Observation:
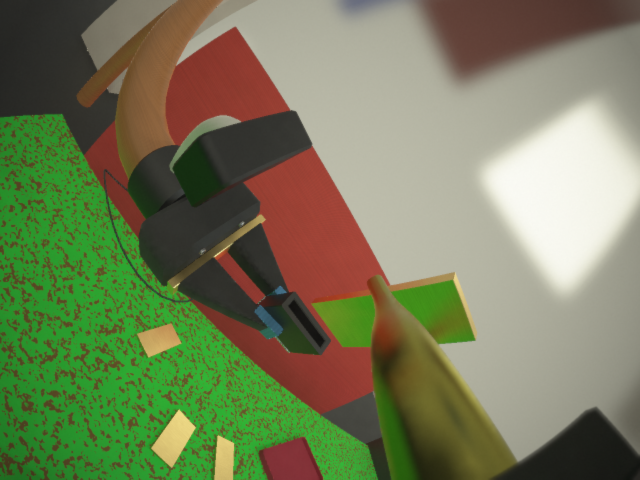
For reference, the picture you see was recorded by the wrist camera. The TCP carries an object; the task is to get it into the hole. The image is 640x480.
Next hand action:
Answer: It's lined up and straight, so push it straight in.

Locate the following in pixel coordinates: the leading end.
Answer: [329, 323]

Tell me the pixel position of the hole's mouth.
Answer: [308, 324]

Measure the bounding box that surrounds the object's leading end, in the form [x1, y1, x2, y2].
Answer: [310, 298, 346, 346]

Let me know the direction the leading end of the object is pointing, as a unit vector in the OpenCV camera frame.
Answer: [-0.68, 0.26, 0.69]

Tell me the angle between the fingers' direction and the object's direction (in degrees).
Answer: 52.7°

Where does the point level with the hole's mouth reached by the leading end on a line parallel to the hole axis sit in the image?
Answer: [308, 324]
